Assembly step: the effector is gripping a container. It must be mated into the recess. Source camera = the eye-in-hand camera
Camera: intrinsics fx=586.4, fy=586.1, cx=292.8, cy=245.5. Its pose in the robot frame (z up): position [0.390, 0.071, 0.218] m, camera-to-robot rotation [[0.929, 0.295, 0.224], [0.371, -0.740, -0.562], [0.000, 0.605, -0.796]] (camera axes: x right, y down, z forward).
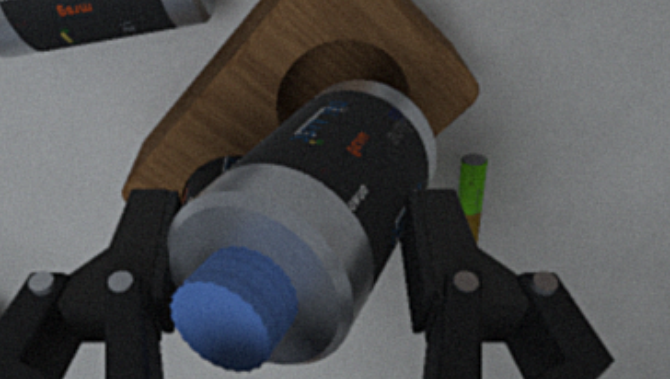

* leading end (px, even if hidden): x=365, y=149
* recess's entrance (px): x=342, y=106
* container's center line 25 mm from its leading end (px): x=334, y=187
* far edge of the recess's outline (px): x=353, y=164
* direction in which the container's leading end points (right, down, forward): [0.41, -0.51, 0.75]
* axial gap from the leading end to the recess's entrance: 2.99 cm
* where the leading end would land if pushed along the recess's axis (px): x=356, y=106
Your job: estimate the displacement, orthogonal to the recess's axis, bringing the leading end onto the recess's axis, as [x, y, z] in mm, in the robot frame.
[-4.2, -1.8, 0.0]
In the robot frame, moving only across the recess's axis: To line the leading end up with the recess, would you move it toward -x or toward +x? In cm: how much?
0.42 cm -x
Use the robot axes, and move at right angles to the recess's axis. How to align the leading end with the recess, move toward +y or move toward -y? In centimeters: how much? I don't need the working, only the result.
0.18 cm -y
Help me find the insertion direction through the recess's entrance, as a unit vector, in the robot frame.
[0.00, 0.00, -1.00]
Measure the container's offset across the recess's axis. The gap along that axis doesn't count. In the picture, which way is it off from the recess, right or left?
right
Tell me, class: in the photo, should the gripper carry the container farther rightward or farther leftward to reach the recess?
It should carry it farther leftward.
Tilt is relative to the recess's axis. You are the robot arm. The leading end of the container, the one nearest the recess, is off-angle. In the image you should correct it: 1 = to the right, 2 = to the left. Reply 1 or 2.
2
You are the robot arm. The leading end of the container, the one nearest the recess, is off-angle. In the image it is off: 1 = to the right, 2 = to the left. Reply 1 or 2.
1
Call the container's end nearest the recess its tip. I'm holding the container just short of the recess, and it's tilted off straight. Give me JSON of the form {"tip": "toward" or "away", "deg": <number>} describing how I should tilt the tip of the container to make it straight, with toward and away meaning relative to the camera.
{"tip": "toward", "deg": 8.6}
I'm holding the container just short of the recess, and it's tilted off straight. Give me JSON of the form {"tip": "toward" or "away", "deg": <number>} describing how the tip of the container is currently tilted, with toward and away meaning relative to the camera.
{"tip": "away", "deg": 8.6}
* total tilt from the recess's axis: 24.5°
